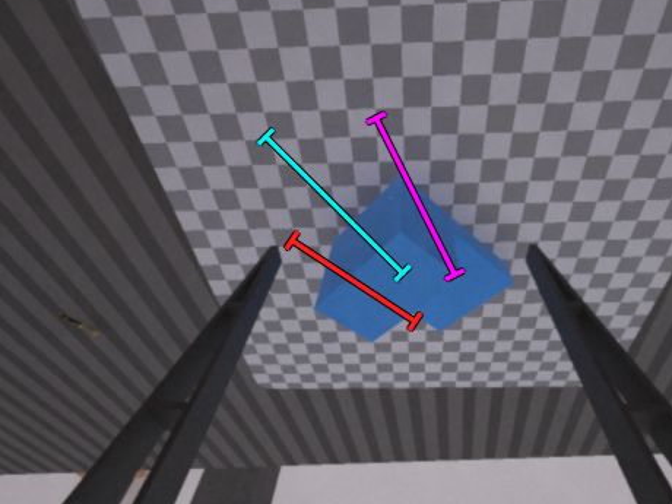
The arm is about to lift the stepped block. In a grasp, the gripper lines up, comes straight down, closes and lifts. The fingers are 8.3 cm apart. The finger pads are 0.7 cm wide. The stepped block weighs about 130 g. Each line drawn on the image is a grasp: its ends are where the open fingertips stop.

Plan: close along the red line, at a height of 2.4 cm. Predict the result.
It's held firmly, and lifts cleanly.
